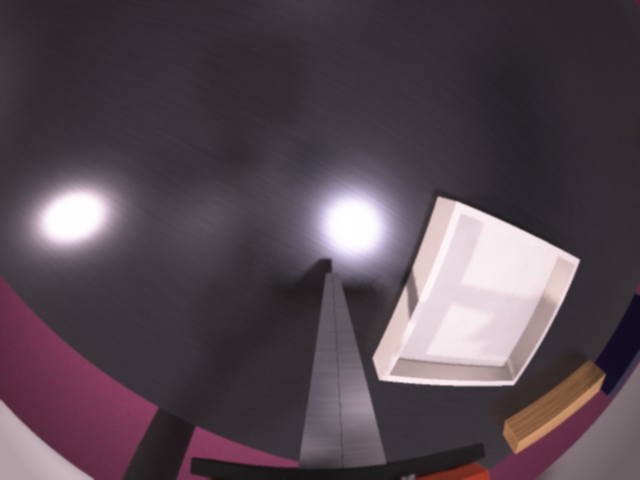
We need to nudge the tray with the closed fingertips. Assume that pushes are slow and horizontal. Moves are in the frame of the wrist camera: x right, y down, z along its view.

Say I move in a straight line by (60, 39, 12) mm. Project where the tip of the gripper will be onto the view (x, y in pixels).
(434, 338)

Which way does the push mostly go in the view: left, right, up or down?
right

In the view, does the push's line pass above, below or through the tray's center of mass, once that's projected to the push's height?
Below it

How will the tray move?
It slides, and turns counterclockwise by about 15° (seen from above).
